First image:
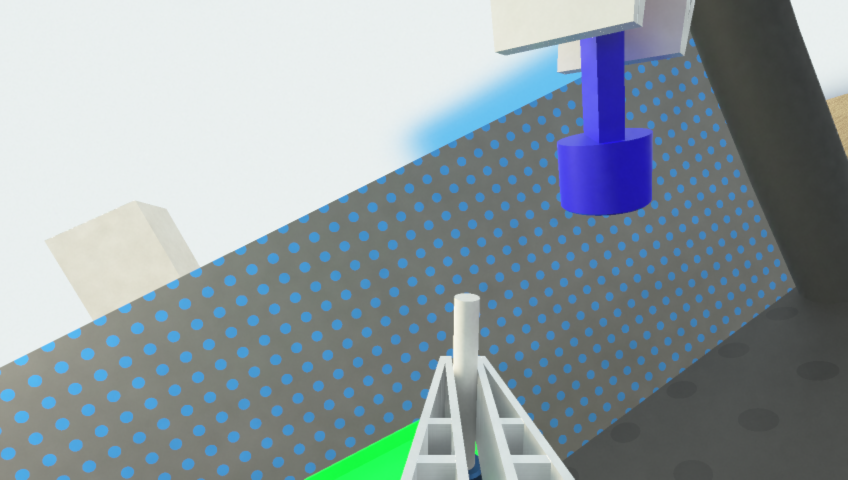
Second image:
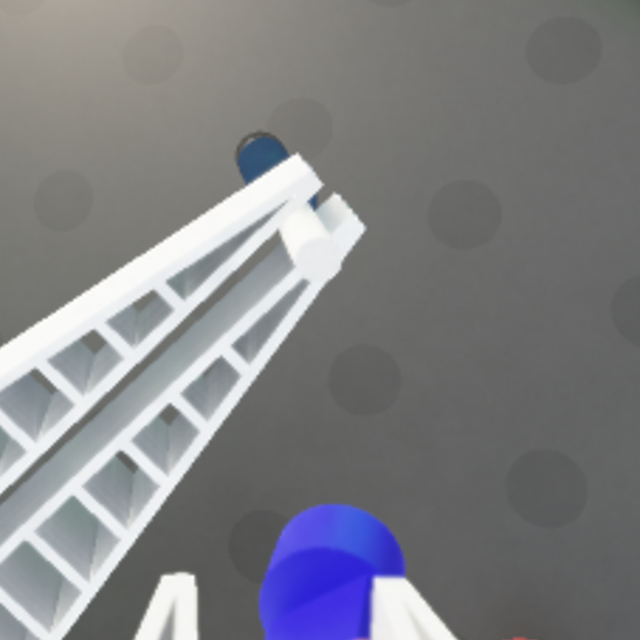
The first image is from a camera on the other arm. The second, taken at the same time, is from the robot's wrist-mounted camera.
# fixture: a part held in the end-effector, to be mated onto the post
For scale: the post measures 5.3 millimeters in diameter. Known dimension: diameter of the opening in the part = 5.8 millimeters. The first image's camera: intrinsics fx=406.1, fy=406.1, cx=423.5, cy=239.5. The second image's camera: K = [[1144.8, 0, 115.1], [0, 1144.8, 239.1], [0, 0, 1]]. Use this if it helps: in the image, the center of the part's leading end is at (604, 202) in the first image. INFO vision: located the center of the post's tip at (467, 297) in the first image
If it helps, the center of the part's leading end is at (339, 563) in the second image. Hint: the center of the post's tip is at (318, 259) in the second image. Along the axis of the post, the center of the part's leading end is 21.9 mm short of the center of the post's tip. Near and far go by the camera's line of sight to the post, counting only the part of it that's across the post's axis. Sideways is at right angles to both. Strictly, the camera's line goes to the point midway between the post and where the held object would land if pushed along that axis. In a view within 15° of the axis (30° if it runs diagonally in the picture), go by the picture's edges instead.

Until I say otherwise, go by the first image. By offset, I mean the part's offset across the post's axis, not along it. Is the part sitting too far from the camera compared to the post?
No

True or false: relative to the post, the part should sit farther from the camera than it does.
True

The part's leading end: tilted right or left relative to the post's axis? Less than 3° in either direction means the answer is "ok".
right

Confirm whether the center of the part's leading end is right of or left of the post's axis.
right

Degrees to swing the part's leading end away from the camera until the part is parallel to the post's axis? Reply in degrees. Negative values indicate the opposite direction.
-11
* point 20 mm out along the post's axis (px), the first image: (469, 202)
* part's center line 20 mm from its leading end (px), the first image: (600, 65)
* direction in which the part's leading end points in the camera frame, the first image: [0.17, 0.93, 0.34]
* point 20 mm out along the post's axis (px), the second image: (342, 303)
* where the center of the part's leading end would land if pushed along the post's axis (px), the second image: (314, 477)
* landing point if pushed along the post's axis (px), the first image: (593, 334)

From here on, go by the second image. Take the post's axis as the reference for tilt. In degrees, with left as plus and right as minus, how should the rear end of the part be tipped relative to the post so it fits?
-12°

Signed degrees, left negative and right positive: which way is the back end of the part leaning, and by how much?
-12°
